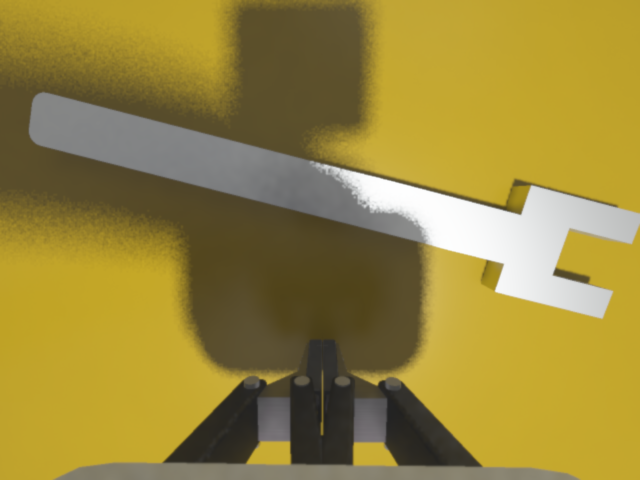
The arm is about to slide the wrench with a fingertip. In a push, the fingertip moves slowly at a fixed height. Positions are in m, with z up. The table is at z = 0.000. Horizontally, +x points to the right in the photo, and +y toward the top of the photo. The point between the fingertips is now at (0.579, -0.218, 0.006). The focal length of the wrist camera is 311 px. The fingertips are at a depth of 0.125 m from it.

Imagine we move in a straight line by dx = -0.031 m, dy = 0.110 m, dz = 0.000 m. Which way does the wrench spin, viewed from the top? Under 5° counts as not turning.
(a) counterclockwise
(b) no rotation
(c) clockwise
c
